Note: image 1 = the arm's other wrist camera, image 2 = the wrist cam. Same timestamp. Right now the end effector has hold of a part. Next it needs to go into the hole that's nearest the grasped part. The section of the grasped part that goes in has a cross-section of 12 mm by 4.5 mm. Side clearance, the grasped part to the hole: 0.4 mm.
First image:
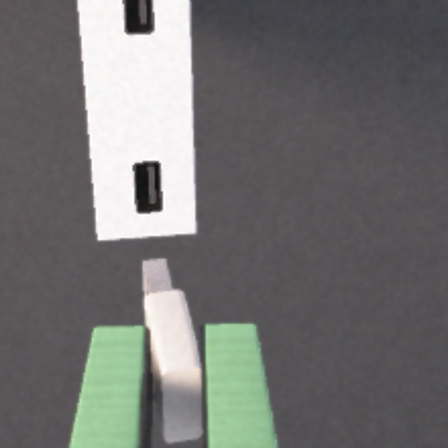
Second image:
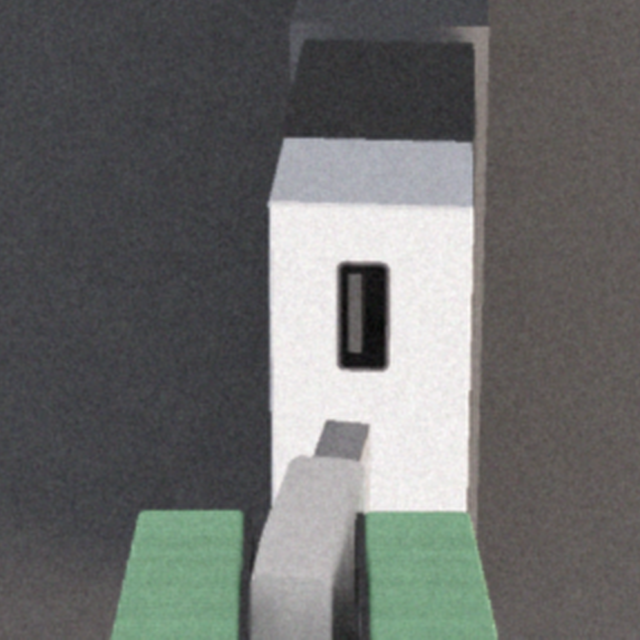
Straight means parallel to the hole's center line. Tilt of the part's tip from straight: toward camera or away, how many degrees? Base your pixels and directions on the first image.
Toward, 2°

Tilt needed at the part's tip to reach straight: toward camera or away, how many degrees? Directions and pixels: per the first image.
Away, 2°

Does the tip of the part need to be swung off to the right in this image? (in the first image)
Yes.

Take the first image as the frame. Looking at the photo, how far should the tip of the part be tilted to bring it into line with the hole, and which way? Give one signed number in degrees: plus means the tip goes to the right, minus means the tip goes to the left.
5°

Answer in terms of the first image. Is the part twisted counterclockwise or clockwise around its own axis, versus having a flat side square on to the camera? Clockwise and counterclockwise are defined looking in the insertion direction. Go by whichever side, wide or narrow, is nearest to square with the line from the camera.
Clockwise

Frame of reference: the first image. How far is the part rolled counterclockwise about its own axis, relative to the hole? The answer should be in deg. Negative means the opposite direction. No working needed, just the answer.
0
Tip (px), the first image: (155, 283)
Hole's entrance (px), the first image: (148, 187)
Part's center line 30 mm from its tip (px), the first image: (182, 404)
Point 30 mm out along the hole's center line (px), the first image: (155, 273)
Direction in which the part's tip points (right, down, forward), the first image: [-0.19, -0.47, 0.86]
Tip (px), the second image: (347, 476)
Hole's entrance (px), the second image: (363, 316)
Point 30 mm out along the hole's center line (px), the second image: (347, 461)
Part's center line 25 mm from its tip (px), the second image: (301, 629)
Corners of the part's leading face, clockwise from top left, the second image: (324, 417), (371, 421), (370, 535), (323, 531)
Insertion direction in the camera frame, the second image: [0.08, -0.29, 0.95]
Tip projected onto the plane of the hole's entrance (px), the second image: (364, 317)
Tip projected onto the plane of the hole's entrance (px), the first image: (147, 187)
